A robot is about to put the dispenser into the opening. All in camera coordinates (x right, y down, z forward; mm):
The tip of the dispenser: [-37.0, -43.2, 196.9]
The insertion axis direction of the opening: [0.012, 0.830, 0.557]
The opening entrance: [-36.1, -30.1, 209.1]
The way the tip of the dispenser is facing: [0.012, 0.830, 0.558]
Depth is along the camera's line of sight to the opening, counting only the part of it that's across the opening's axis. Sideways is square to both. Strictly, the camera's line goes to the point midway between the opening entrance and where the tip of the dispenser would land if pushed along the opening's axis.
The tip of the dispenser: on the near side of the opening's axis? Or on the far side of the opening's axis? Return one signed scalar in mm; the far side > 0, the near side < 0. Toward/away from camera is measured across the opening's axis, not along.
-2.6
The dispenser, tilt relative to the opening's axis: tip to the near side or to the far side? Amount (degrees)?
0°
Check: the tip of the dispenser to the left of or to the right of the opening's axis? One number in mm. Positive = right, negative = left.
-1.2
